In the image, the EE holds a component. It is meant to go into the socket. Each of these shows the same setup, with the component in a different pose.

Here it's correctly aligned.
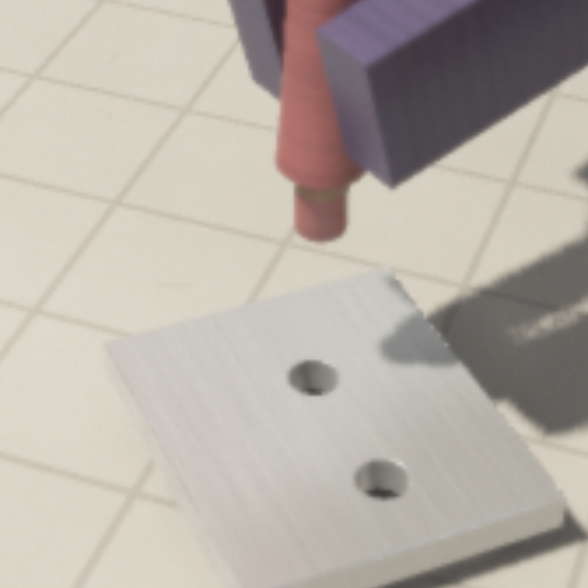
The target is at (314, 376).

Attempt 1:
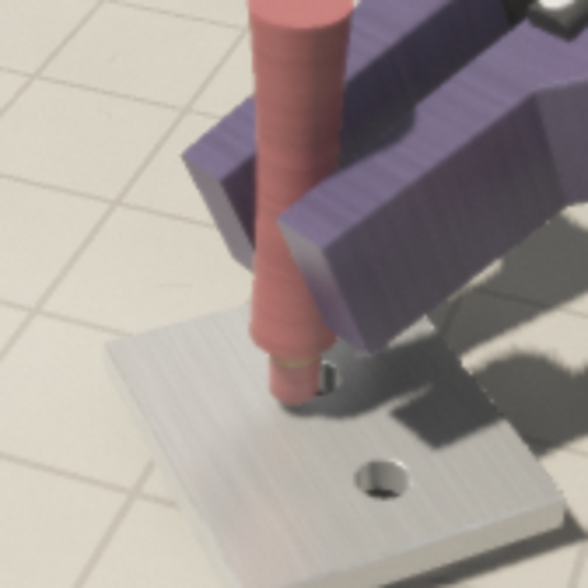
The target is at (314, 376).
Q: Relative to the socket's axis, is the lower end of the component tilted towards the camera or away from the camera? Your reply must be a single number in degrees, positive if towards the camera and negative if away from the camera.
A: 0.5
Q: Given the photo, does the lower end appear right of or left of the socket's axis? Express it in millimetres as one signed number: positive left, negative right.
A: 2.8
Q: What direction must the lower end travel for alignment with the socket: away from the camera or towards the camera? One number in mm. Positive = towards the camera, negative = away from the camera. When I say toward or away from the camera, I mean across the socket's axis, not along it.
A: -5.6

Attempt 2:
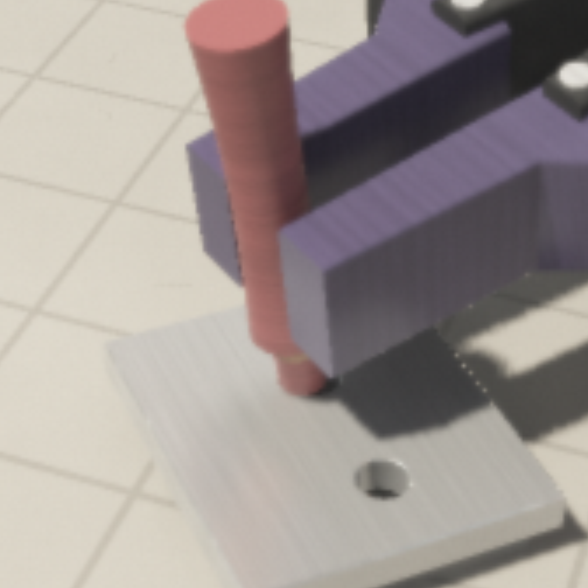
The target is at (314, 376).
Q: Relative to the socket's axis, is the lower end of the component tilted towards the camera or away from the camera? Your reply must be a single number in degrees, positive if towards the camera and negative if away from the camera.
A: -3.3
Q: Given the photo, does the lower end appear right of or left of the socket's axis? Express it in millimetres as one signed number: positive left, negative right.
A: 1.5
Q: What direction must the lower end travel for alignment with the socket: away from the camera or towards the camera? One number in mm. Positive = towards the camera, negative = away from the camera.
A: -1.2

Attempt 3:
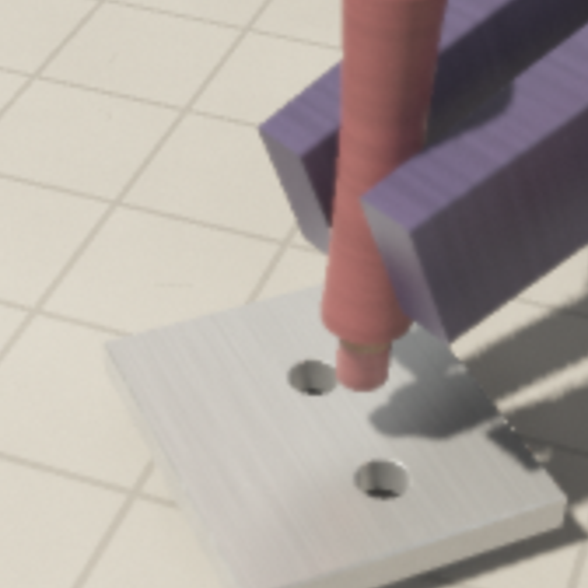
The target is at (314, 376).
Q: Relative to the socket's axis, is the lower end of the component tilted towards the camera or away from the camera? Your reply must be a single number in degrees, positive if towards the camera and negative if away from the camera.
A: 0.4
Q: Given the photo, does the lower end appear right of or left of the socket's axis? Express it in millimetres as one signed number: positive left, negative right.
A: -6.2
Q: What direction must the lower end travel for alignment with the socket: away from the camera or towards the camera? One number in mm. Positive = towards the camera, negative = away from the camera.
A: -10.2

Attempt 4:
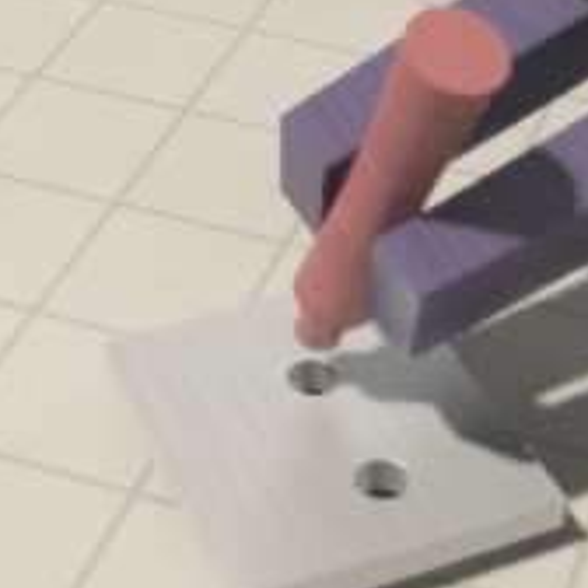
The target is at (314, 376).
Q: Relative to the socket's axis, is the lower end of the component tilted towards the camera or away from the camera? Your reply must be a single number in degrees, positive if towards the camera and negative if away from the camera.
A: -16.9
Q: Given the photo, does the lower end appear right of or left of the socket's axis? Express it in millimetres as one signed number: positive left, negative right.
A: -0.1
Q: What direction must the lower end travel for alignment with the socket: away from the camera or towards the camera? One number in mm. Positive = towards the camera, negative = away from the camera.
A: 0.1

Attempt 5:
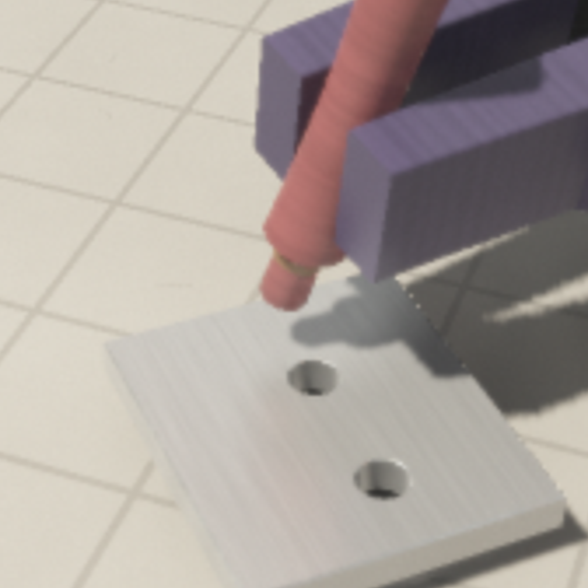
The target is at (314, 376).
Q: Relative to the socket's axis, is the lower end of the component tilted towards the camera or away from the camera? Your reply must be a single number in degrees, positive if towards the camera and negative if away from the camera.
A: 1.0
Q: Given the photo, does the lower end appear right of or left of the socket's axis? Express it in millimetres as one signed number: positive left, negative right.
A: 4.6
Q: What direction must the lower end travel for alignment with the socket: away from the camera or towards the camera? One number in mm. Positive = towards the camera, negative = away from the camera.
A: 7.3
